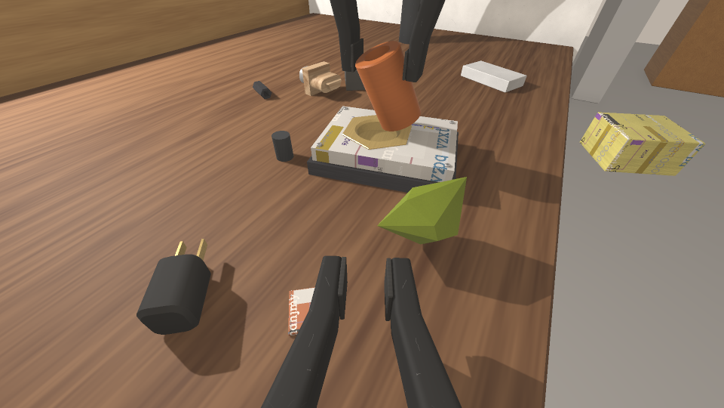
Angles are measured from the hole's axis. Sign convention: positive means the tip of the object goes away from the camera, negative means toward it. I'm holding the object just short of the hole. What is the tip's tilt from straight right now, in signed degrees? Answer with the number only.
5
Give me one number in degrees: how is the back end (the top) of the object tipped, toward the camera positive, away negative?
+5°
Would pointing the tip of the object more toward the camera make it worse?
No
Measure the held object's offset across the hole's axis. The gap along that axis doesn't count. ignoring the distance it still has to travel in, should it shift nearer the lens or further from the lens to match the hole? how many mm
nearer the lens, 4.6 mm
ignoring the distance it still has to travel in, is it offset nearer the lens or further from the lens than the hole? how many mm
further from the lens, 4.6 mm
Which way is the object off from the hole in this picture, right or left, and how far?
Right, 19.9 mm
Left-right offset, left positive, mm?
-19.9 mm
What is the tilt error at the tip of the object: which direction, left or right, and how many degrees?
Right, 24°
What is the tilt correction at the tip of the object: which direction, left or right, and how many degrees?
Left, 24°
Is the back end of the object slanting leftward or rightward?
It slants leftward.
